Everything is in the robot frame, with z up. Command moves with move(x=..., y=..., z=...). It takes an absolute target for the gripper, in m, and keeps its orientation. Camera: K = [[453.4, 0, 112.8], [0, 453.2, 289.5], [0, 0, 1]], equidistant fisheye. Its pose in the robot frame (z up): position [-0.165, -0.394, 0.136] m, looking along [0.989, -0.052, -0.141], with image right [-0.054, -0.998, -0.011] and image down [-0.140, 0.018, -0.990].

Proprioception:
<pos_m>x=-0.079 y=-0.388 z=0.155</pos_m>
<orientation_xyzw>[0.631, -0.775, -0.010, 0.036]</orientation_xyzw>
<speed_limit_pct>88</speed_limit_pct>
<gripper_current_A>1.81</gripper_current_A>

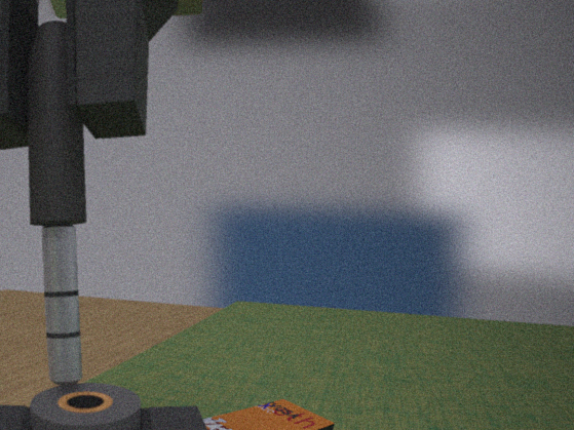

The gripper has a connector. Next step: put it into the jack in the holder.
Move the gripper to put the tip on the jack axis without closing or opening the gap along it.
move(x=-0.086, y=-0.392, z=0.155)
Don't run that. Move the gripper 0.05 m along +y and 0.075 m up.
move(x=-0.079, y=-0.338, z=0.230)
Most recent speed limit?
88%
